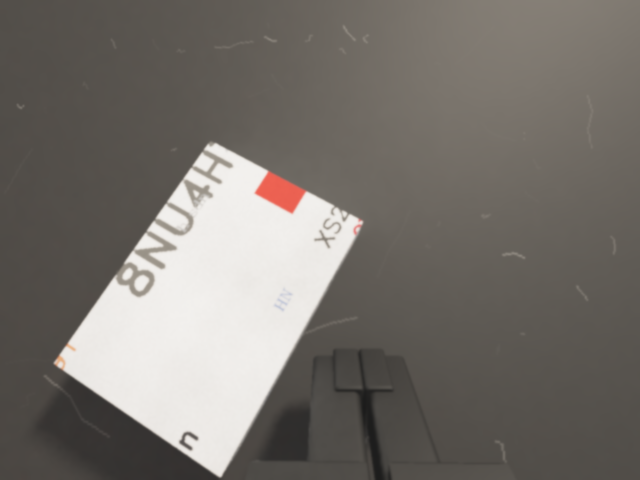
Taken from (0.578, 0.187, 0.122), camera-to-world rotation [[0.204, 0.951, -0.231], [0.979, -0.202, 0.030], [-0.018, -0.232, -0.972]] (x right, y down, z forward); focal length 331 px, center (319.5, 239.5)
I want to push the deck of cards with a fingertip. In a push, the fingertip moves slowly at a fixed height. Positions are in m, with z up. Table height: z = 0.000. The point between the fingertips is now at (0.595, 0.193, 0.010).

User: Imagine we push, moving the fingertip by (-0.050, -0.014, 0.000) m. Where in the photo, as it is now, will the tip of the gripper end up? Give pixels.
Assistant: (286, 231)

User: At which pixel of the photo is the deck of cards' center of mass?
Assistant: (223, 291)

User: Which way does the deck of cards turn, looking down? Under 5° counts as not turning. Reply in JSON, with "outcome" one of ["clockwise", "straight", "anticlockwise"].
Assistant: {"outcome": "anticlockwise"}

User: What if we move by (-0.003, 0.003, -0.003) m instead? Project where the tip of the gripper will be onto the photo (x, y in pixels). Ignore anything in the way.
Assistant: (363, 357)
